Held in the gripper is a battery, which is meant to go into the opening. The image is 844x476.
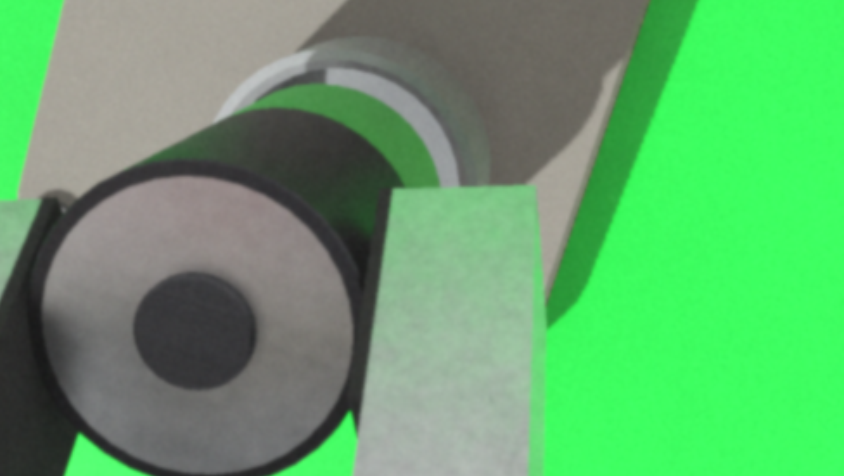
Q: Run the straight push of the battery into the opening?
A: Yes. It's lined up and straight, so guide it straight in.

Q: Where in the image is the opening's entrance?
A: (339, 188)

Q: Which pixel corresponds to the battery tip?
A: (325, 200)

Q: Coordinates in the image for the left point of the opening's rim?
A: (220, 188)

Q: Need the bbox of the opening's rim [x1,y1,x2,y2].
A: [221, 69, 457, 302]

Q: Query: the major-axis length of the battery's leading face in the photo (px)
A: 238

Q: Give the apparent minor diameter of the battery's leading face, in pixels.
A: 225

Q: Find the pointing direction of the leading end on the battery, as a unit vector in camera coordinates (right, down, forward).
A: [0.00, -0.24, 0.97]

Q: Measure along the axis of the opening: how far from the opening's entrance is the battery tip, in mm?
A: Can't tell exactly when looking along the axis: roughly 2 to 20 mm. A look from the side would help.

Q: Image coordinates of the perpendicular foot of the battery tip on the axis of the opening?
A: (324, 203)

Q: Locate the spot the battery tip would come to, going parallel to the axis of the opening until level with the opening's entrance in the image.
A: (340, 186)
